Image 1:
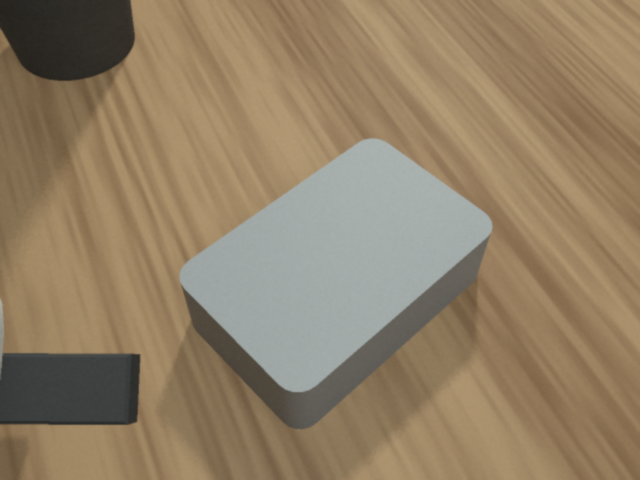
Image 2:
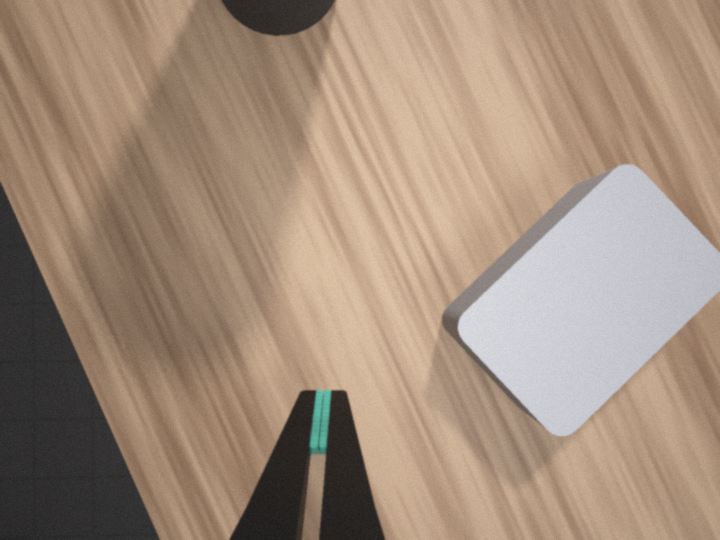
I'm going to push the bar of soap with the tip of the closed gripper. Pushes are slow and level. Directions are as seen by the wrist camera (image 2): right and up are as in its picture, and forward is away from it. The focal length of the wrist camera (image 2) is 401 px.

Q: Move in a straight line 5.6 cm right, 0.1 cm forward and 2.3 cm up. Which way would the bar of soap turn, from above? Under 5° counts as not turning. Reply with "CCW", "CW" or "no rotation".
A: no rotation
